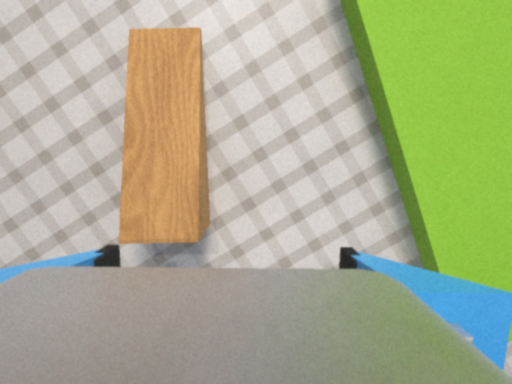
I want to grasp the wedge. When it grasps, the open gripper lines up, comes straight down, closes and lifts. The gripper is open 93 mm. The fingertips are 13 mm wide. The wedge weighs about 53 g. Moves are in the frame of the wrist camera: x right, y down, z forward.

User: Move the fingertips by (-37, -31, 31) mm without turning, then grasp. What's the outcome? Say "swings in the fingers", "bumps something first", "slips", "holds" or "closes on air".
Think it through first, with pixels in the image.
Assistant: Open fingertips: (82, 189) and (253, 191)
Their height above the table: 20 mm
Way in: clear.
The fingers overlap it by 11 mm from their tips.
Width at the pads: 39 mm
Once gripped, the pads press on it head-on.
Weight: about 53 g
Center of mass: (168, 159), 17 mm horizontally from the middle of where it's gripped
The pads can hold that.
Answer: holds

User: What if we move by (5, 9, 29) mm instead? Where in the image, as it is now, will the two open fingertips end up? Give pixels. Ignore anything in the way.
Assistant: (158, 264) and (331, 266)

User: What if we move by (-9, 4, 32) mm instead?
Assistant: (134, 254) and (304, 256)

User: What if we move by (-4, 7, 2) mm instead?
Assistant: (113, 276) and (327, 278)

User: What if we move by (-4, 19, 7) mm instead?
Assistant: (119, 299) and (324, 301)

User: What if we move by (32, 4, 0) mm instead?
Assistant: (195, 271) and (413, 273)

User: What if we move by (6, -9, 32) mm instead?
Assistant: (161, 230) and (330, 232)

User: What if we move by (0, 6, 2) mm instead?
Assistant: (123, 274) and (337, 276)
